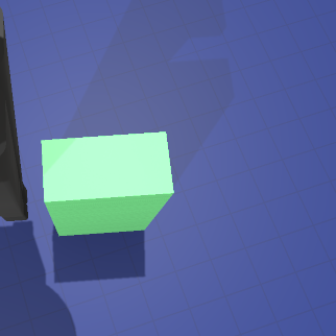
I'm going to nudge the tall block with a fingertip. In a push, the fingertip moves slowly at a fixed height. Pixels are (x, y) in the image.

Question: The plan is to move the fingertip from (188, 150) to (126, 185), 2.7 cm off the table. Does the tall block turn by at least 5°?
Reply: No
